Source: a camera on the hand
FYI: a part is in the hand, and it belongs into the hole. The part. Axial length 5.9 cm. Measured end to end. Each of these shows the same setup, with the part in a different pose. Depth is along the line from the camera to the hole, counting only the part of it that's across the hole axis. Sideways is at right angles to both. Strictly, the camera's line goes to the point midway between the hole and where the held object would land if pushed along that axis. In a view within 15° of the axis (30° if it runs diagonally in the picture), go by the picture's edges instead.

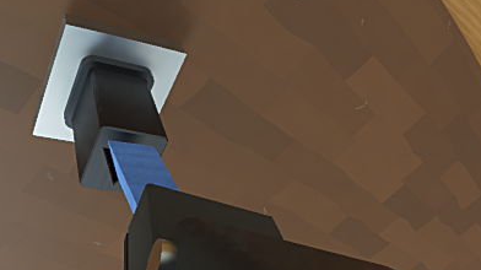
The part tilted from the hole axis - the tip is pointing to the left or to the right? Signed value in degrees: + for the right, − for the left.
-7

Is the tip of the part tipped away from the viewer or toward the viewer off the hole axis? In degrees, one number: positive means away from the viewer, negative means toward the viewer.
4

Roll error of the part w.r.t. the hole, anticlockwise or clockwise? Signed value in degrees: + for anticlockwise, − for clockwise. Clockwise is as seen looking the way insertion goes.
0

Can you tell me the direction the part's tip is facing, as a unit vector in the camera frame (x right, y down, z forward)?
[-0.28, -0.59, 0.76]

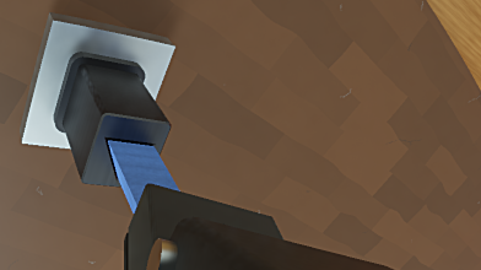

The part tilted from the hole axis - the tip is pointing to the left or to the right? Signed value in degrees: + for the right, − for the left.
0

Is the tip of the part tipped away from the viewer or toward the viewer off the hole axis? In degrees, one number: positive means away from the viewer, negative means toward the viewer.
0

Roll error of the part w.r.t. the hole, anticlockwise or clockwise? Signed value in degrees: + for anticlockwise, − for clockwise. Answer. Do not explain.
0

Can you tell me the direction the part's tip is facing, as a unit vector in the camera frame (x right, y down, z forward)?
[-0.28, -0.59, 0.76]

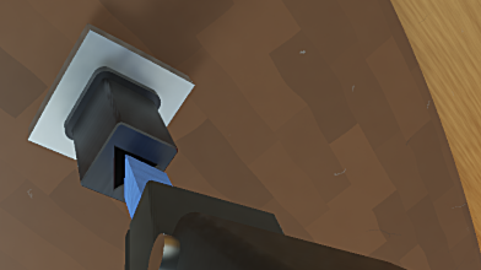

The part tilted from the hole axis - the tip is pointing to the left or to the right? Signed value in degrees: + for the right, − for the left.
-1

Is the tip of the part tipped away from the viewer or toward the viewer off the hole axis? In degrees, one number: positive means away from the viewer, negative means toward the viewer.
3

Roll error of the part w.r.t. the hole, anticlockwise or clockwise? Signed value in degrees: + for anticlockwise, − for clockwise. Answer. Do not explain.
-1

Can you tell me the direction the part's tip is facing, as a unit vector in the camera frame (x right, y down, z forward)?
[-0.19, -0.50, 0.84]

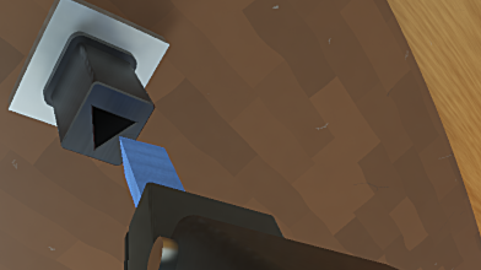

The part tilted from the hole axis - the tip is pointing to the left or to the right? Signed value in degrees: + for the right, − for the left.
1

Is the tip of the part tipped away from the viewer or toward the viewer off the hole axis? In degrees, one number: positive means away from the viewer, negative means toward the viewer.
-1

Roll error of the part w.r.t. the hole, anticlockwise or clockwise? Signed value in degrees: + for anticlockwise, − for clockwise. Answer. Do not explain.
6

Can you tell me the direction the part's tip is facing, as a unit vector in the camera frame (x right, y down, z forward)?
[-0.22, -0.60, 0.77]
